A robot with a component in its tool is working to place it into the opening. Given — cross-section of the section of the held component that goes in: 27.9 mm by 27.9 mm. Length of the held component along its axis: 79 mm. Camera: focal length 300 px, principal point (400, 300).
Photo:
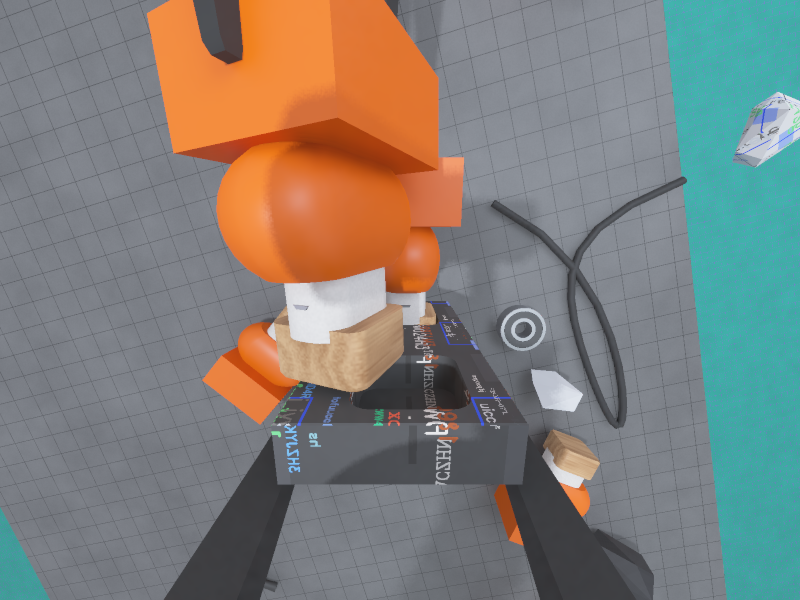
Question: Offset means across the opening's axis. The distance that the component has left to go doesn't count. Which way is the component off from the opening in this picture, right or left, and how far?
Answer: Left, 18.1 mm

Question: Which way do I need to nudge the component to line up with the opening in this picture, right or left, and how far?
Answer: Right, 18.1 mm

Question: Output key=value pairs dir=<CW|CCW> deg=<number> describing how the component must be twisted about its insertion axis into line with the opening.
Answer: dir=CCW deg=24

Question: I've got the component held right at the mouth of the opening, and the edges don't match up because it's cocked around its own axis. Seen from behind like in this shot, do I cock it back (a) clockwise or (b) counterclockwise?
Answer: b

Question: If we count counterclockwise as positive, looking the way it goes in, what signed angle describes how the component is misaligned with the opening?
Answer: -24°

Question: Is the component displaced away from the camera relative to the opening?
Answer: Yes

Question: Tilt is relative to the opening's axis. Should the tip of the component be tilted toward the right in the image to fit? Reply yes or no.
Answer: no
